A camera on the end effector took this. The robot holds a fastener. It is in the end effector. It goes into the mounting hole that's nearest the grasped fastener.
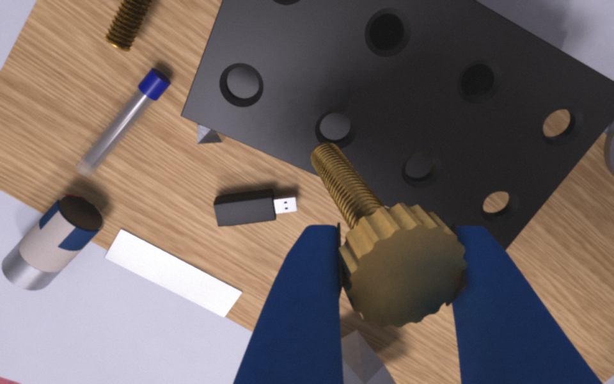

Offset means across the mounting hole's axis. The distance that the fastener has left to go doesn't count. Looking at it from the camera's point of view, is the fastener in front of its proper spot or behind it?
behind
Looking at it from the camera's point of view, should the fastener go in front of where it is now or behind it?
front
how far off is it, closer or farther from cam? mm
farther, 4 mm
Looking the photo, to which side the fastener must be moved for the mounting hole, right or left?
Right
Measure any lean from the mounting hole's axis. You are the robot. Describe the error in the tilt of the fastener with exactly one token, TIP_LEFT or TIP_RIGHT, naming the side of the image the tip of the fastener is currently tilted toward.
TIP_LEFT
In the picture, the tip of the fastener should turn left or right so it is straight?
right
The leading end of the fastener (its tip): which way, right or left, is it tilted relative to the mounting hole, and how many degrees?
Left, 12°
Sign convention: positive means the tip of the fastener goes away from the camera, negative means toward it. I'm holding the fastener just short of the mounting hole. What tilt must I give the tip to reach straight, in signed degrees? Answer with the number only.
2
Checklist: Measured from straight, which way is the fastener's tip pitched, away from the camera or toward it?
The tip is pitched 2° toward the camera.
